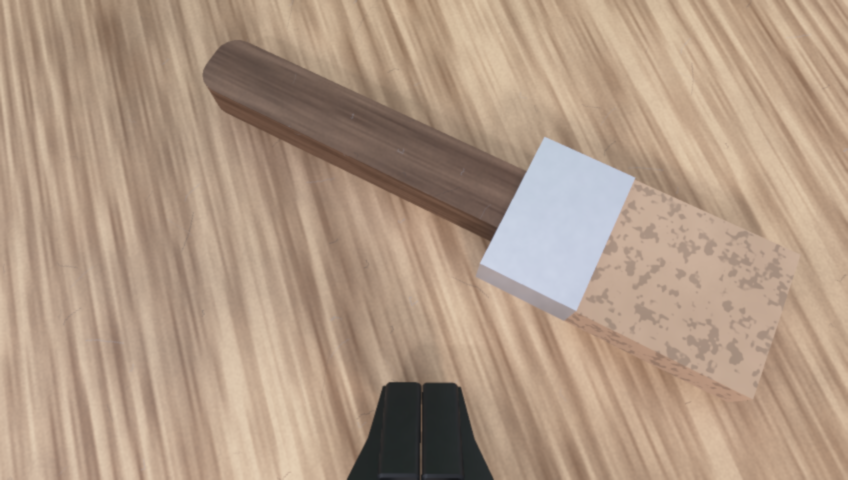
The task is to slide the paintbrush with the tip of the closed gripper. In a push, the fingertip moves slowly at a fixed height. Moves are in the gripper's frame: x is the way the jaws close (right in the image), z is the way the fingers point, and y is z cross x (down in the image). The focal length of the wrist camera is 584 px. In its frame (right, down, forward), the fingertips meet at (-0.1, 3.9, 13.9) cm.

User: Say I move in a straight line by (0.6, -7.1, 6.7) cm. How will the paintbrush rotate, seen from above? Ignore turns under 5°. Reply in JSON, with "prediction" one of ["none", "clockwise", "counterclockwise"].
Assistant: {"prediction": "clockwise"}
